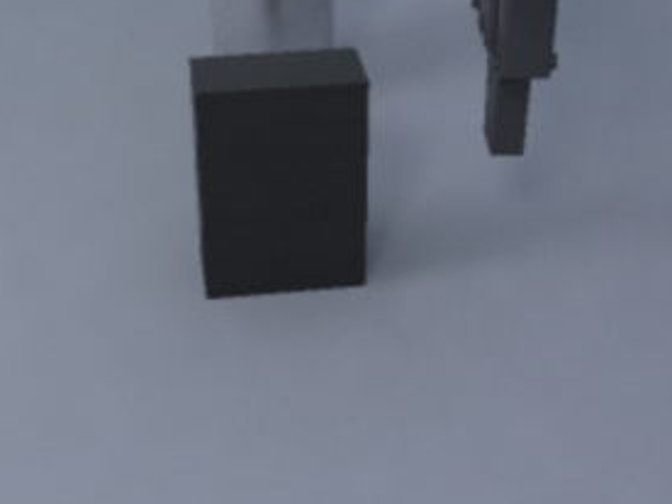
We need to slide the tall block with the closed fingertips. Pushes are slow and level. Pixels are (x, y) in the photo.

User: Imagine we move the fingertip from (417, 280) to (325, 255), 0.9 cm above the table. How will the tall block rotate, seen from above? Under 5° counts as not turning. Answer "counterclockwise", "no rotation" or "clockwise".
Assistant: counterclockwise
